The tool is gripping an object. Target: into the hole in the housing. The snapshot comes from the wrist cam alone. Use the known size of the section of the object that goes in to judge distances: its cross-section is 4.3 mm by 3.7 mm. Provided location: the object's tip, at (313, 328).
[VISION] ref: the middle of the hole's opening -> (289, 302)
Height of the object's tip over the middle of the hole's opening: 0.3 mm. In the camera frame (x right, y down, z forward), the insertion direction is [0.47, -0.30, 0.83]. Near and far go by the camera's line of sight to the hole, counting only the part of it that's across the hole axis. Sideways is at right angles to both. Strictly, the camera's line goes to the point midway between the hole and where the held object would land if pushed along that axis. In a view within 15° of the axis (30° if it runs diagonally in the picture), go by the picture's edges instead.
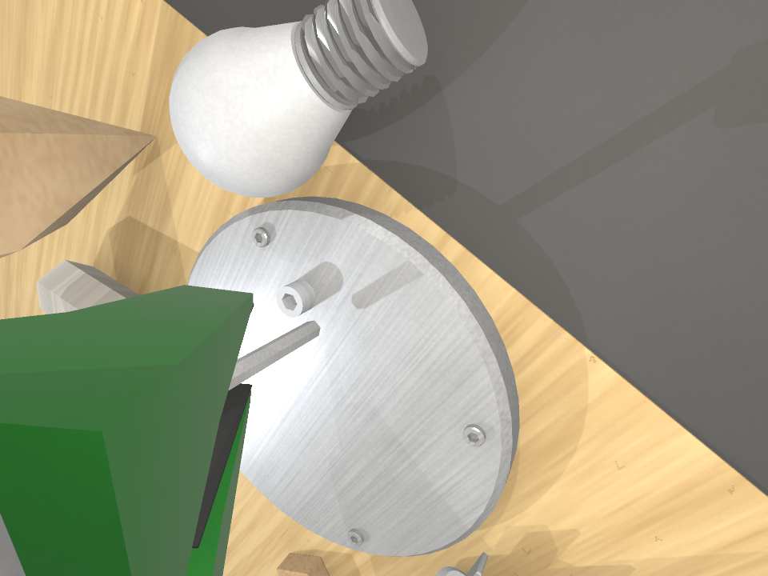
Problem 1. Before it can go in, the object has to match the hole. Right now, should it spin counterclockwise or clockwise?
clockwise

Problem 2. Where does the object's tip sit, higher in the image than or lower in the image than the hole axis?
lower

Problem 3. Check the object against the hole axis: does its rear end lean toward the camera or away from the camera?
toward

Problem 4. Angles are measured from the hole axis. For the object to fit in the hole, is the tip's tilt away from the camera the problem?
Yes

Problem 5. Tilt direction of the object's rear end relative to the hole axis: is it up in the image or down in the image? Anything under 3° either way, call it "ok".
ok

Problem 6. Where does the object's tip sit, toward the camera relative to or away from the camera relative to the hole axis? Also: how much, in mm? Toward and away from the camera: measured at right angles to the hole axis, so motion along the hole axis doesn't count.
toward, 3.0 mm

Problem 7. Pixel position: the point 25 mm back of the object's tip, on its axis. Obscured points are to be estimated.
(239, 370)

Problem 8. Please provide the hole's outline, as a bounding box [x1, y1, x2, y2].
[282, 293, 296, 310]

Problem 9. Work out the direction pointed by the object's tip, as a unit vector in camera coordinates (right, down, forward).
[0.41, -0.24, 0.88]

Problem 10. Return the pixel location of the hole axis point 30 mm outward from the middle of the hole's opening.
(183, 356)

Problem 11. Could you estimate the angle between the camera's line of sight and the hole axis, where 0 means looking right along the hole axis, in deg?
45°

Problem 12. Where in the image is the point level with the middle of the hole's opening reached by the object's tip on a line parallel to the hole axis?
(314, 327)
